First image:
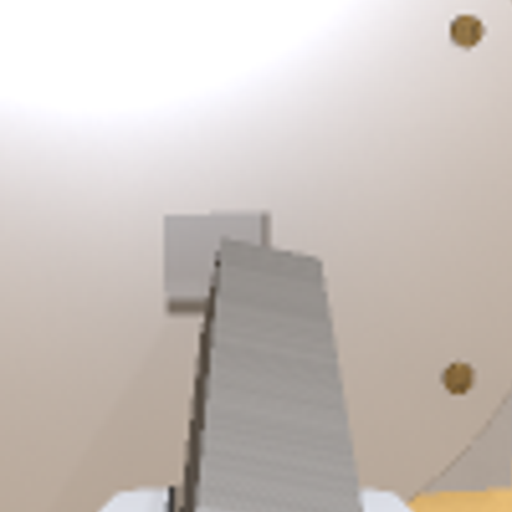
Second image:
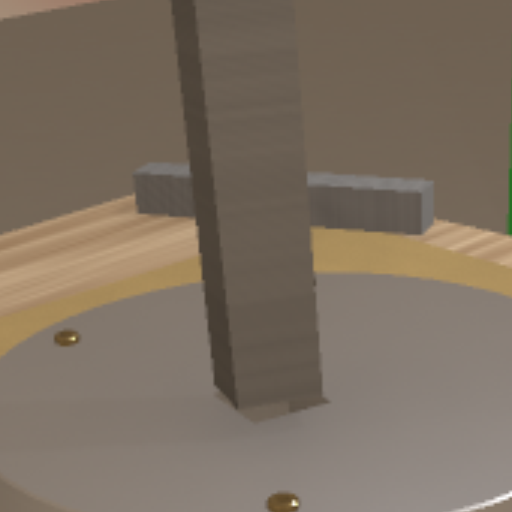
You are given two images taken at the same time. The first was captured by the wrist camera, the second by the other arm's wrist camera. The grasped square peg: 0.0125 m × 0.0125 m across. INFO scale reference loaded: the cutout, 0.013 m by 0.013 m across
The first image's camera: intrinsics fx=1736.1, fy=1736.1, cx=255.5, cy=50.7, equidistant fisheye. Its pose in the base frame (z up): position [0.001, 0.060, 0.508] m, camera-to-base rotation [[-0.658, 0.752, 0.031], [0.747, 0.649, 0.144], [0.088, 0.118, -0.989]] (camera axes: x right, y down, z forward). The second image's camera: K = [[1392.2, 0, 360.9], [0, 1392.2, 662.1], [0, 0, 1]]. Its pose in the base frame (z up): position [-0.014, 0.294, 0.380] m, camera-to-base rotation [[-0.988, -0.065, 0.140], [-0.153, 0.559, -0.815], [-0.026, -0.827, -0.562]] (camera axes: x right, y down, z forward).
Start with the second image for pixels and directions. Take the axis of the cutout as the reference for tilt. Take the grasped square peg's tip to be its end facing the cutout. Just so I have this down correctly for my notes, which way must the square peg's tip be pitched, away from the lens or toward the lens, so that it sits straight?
Away
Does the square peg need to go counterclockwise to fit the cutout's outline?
Yes
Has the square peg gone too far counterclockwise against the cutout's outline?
No
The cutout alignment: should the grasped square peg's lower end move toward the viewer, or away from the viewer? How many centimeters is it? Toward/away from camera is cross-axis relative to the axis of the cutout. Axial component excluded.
0.61 cm away
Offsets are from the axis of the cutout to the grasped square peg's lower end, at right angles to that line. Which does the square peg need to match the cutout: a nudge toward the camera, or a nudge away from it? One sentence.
It needs a nudge away from the camera.
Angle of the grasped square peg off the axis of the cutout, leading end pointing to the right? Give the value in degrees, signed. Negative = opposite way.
1
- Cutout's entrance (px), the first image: x=216, y=264
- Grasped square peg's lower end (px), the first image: x=260, y=296
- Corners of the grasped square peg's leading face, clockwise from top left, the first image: x=221, y=237, x=320, y=258, x=299, y=353, x=200, y=333
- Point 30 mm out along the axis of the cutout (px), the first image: x=235, y=329
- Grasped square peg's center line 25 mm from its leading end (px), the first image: x=261, y=350
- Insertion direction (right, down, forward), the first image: [-0.09, -0.12, 0.99]
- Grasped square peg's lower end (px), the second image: x=267, y=390
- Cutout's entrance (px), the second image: x=271, y=397
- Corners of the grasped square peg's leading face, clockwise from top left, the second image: x=214, y=385, x=295, y=371, x=323, y=395, x=237, y=410
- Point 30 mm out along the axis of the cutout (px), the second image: x=257, y=193
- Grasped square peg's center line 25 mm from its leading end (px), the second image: x=251, y=211
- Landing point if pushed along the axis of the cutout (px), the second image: x=269, y=414
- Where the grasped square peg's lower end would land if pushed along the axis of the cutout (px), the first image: x=257, y=288
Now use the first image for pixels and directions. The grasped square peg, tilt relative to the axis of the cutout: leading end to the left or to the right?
Right
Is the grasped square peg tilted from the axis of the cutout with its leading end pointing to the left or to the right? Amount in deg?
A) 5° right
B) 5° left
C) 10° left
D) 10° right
A
